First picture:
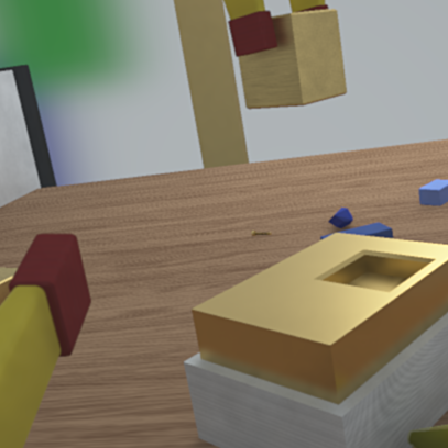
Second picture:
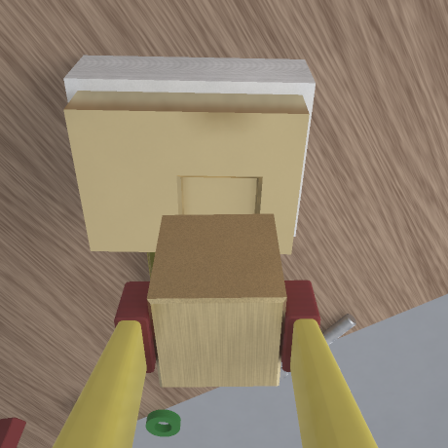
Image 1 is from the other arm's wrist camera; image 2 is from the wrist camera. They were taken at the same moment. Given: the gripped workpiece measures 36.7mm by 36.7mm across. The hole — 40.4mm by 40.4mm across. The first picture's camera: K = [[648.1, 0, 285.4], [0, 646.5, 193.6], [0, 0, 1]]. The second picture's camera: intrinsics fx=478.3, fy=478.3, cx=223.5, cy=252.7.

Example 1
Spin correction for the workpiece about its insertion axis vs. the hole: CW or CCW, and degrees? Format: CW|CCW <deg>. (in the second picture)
CW 2
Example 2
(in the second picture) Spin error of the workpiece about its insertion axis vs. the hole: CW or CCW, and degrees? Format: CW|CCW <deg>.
CCW 2
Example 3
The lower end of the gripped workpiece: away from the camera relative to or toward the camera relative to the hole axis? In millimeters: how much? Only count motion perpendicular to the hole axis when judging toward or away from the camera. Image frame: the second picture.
Toward, 36 mm
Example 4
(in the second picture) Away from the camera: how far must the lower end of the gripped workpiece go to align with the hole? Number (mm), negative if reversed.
36
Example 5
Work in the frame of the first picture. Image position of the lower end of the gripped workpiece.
(297, 101)
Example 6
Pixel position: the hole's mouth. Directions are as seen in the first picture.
(375, 269)
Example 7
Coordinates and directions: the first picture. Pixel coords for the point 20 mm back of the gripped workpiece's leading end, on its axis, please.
(291, 61)
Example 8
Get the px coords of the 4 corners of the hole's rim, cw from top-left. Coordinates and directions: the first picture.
(318, 278), (364, 251), (431, 259), (387, 290)
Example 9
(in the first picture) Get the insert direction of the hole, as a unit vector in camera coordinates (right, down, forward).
[0.14, 0.96, 0.24]
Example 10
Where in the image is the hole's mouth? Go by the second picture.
(219, 212)
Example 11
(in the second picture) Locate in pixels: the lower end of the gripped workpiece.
(219, 256)
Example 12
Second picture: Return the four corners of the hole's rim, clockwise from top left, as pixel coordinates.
(180, 178), (258, 180), (254, 243), (183, 242)
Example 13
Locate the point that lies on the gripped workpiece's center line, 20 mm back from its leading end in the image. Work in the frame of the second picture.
(218, 294)
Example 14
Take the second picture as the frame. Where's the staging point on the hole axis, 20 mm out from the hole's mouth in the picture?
(218, 233)
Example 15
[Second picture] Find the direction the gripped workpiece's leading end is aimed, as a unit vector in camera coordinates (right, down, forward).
[0.00, -0.60, 0.80]
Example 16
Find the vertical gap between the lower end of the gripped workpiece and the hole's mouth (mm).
86 mm
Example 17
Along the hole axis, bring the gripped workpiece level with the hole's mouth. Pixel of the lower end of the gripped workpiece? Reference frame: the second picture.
(221, 151)
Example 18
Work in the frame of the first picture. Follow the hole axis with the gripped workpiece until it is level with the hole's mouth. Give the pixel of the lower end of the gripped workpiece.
(319, 260)
